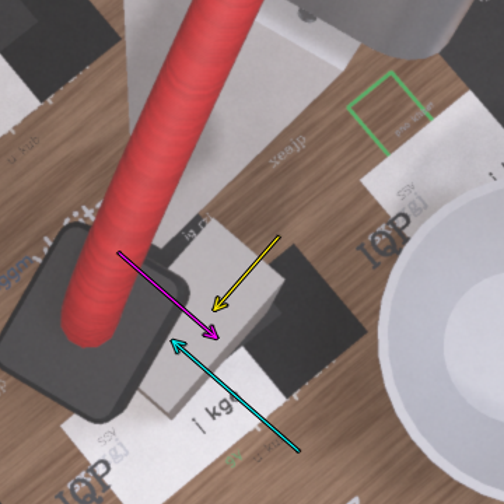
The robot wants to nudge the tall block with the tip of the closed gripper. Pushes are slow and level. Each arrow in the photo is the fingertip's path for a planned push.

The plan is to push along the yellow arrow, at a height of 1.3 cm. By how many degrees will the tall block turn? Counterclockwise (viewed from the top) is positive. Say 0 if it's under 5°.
0
